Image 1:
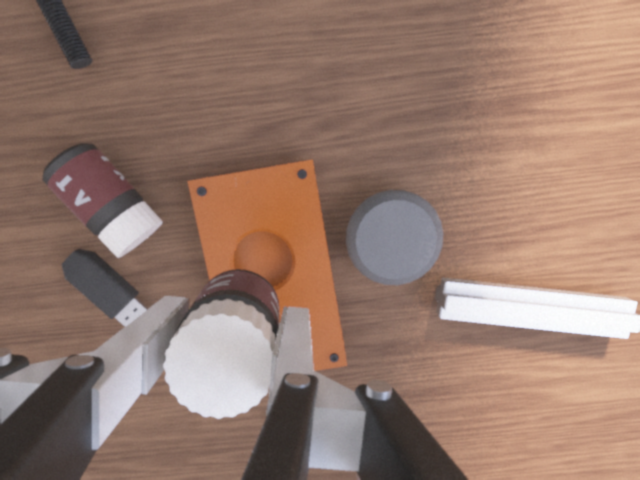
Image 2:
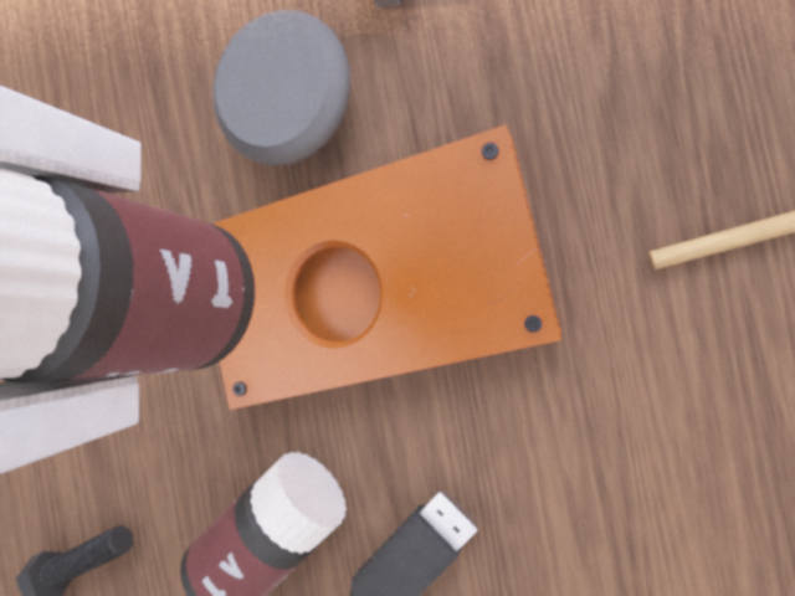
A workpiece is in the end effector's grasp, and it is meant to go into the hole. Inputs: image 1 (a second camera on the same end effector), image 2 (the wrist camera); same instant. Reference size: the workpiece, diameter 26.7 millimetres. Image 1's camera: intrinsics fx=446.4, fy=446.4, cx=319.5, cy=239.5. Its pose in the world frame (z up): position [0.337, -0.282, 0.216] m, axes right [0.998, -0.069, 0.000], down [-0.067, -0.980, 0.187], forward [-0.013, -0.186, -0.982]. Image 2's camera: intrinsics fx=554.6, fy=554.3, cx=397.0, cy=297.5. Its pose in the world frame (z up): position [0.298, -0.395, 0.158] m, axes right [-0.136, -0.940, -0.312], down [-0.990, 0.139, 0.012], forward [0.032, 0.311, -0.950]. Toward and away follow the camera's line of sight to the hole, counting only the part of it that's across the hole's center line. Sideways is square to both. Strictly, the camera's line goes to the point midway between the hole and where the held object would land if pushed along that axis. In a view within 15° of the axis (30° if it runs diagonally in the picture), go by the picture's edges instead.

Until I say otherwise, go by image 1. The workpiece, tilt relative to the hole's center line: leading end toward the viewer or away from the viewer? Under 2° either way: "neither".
away

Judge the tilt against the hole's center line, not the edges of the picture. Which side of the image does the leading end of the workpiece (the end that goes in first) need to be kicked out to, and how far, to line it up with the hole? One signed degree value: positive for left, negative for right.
-3°

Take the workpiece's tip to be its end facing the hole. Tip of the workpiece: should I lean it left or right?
Right.

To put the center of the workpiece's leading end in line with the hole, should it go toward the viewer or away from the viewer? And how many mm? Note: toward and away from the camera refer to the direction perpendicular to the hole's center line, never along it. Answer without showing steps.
toward, 1.2 mm

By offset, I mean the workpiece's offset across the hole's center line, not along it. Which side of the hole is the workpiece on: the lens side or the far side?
the far side
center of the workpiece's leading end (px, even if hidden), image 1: (239, 306)
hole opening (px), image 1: (262, 261)
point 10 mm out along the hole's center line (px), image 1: (259, 266)
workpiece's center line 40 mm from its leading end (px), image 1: (224, 354)
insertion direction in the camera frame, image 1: [0.00, -0.19, 0.98]
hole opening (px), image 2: (332, 294)
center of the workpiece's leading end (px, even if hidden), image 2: (200, 296)
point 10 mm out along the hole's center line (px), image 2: (316, 294)
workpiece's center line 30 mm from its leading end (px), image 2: (45, 280)
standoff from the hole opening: 59.9 mm
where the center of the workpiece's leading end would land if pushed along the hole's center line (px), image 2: (336, 294)
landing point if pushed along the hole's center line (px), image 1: (262, 264)

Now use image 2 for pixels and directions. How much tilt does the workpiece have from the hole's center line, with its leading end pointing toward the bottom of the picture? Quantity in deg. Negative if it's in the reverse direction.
5

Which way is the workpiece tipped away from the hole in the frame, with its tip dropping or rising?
dropping
